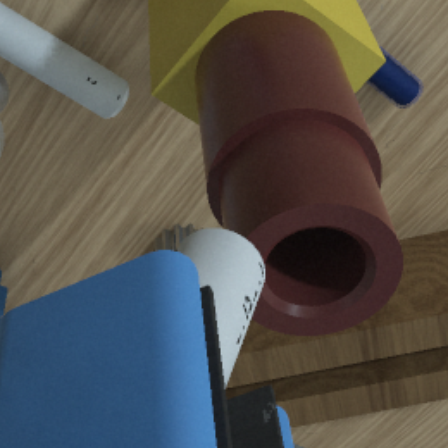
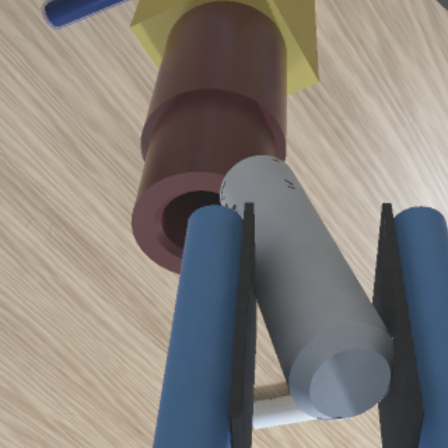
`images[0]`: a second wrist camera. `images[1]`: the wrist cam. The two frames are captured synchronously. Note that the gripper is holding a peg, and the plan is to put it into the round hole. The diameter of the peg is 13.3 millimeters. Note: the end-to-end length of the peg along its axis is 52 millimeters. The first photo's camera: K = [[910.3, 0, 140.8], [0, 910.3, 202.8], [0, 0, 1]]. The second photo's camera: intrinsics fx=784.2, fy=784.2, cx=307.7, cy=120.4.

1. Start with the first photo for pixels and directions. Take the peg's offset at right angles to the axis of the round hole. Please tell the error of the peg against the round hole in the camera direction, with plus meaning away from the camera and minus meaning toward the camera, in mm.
-6.8 mm
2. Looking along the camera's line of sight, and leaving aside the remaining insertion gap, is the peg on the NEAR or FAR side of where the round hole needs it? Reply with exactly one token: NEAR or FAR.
NEAR
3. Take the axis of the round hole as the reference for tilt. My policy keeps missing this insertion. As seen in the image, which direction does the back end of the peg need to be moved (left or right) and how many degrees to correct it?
Right, 16 degrees
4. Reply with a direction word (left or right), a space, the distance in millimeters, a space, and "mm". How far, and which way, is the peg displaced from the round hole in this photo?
left 13.1 mm
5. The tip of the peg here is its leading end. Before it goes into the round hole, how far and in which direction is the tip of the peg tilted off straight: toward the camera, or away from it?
11° away from the camera
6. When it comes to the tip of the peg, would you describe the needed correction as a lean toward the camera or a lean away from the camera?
Toward
